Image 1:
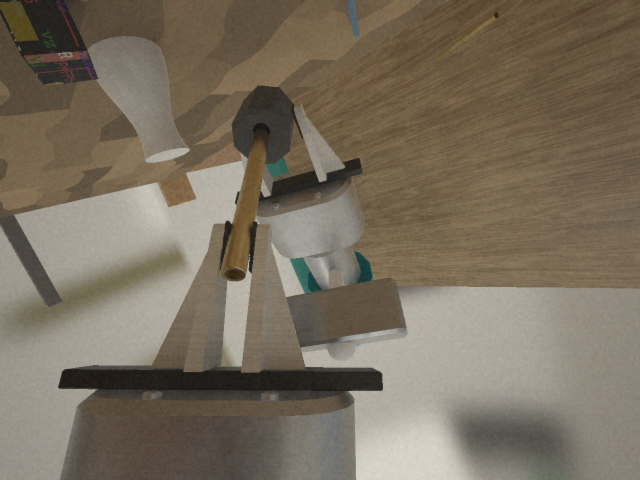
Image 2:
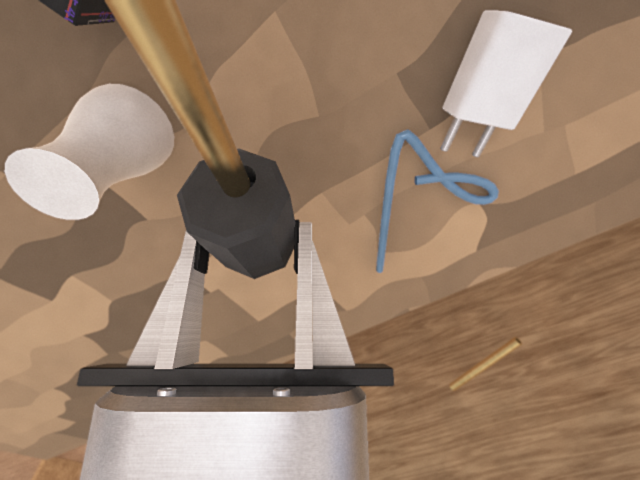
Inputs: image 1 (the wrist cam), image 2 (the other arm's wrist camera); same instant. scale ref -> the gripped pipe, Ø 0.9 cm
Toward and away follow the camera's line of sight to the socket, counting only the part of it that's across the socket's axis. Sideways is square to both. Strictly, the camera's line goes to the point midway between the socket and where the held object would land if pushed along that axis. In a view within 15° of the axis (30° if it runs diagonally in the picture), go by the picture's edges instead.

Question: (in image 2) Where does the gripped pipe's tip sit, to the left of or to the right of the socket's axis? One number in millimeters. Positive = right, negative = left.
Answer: -2.3

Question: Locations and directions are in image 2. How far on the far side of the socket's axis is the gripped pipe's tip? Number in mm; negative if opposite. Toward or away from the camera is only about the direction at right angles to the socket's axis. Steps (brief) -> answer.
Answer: Image 2: tip at (236,184), socket at (241,177)
Image 1: tip at (261,136), socket at (261,131)
Let g be the gap along the axis, d the offset away from image 2's camera, and s the offset to the right in image 2
s ≈ -2.3 mm
In image 2 it looks -1.4 mm out along the axis: 0.58 g + 0.81 d + 0.02 s = -1.4
In image 1 it looks 2.8 mm out along the axis: 0.44 g - 0.33 d - 0.84 s = 2.8
Solving: g = 0.5 mm, d = -2.0 mm
Answer: -2.0

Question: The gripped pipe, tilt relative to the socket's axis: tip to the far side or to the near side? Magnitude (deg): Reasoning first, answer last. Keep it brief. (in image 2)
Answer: If it were straight, the gripped pipe would be seen about 35° from end-on
It's seen about 32° from end-on
Its rear end leans 35 - 32 = 3° to the near side, so its tip points to the far side
Answer: far side, 3 degrees
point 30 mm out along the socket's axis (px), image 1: (253,156)
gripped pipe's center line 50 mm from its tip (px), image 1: (251,186)
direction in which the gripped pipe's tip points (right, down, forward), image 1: [-0.04, -0.72, 0.69]
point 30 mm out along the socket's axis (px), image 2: (208,105)
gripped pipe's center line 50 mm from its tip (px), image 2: (157,31)
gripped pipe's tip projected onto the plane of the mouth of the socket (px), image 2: (236,185)
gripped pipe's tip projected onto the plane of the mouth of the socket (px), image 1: (261,136)

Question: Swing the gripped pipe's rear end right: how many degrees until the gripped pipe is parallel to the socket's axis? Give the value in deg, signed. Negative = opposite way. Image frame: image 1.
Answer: -3

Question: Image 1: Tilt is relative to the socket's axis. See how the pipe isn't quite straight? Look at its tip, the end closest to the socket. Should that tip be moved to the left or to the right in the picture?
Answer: Right
